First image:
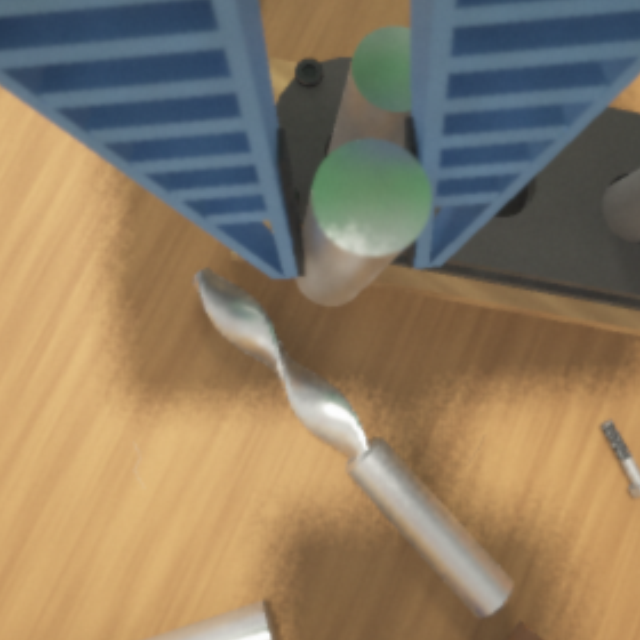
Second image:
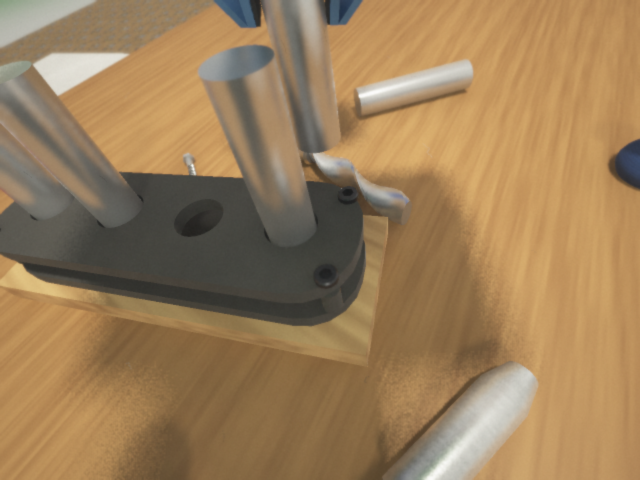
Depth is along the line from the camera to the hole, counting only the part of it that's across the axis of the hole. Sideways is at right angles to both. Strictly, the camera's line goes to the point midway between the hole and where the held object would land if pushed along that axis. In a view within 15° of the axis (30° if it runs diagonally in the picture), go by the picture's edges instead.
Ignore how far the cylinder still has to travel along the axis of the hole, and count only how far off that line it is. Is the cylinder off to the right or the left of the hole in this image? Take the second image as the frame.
The right

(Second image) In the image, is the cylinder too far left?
No

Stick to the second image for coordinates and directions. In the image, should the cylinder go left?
Yes

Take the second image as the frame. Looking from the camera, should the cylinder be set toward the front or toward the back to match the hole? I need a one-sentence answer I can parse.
It should be set toward the front.

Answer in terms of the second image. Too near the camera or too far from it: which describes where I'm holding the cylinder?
Too far from it.

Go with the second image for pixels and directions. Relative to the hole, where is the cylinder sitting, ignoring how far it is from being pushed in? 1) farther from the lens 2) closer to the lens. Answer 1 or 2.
1
